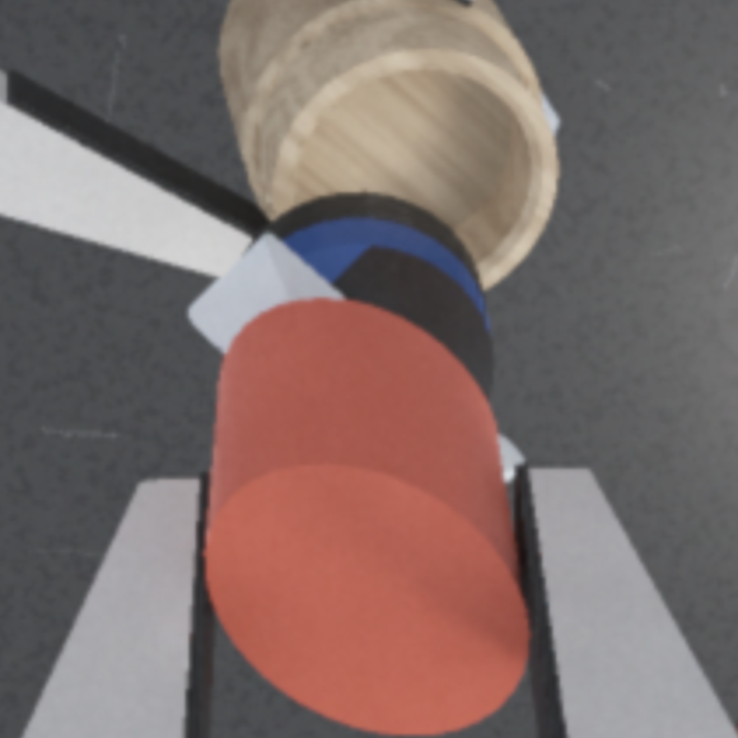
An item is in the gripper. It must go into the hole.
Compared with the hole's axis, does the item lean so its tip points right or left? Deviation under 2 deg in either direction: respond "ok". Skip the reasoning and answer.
right
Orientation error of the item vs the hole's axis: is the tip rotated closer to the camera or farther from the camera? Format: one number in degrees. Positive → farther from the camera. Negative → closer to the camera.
5.9
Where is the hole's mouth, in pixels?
(416, 185)
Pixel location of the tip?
(355, 305)
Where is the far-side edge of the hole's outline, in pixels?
(452, 283)
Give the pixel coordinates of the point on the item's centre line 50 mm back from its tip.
(367, 583)
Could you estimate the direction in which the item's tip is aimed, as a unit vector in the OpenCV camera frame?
[0.01, -0.46, 0.89]
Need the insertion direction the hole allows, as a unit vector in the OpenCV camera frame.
[-0.14, -0.51, 0.85]
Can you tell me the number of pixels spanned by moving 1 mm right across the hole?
9.7
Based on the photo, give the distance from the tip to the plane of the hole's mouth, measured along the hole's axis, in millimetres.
20.2 mm
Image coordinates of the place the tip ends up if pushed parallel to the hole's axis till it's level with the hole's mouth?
(324, 214)
